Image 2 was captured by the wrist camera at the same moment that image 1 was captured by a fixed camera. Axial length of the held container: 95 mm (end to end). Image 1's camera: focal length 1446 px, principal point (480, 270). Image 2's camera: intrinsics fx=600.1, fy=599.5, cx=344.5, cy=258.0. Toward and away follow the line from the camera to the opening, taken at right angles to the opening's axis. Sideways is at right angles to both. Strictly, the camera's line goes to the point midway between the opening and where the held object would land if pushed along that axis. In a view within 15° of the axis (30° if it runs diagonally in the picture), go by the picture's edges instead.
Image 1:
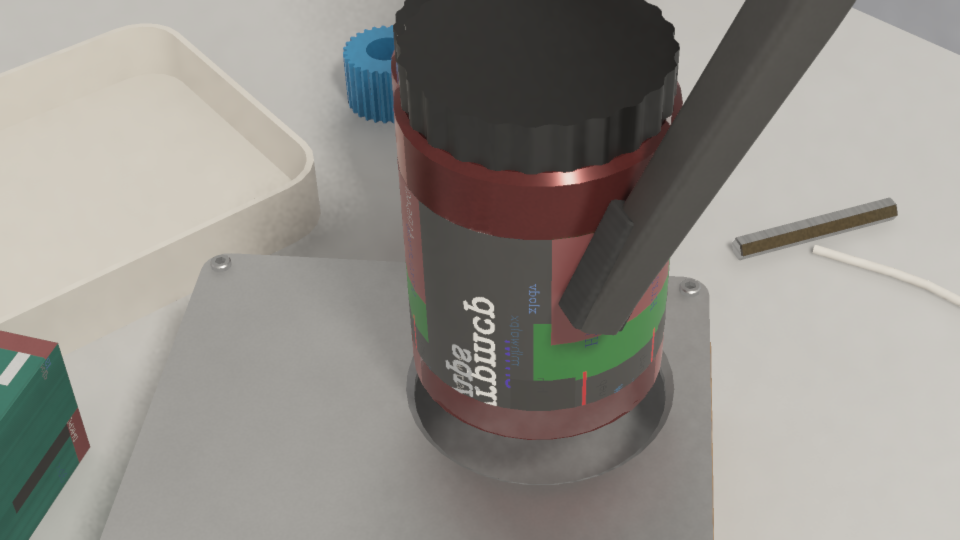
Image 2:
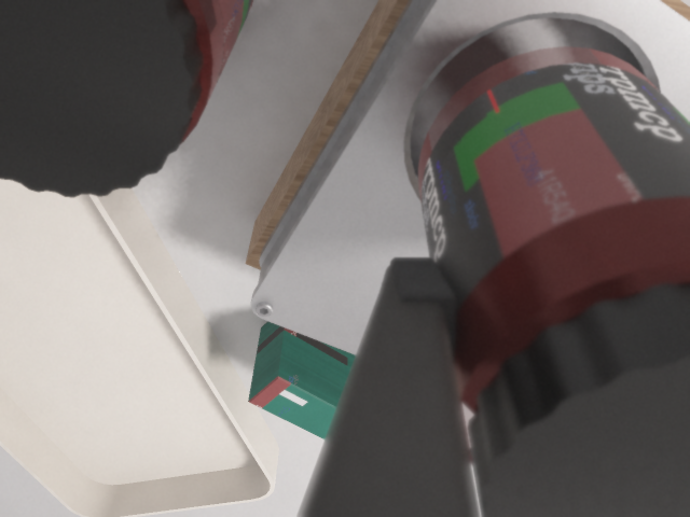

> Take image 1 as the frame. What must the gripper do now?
It's lined up and straight, so guide it straight in.
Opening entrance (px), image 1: (539, 381)
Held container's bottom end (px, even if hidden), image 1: (537, 351)
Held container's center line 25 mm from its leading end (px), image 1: (537, 281)
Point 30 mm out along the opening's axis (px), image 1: (539, 299)
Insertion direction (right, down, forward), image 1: [0.03, 0.74, 0.67]
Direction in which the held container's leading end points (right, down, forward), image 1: [0.03, 0.74, 0.67]
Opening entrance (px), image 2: (529, 142)
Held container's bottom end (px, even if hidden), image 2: (537, 163)
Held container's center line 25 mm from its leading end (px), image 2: (562, 216)
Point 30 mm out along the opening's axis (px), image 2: (556, 200)
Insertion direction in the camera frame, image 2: [0.01, -0.63, 0.78]
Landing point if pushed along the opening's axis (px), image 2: (528, 143)
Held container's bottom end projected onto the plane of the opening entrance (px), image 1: (537, 381)
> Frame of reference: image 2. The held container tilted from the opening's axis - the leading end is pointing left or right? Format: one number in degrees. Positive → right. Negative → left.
0
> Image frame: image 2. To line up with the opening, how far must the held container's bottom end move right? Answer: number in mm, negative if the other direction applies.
0
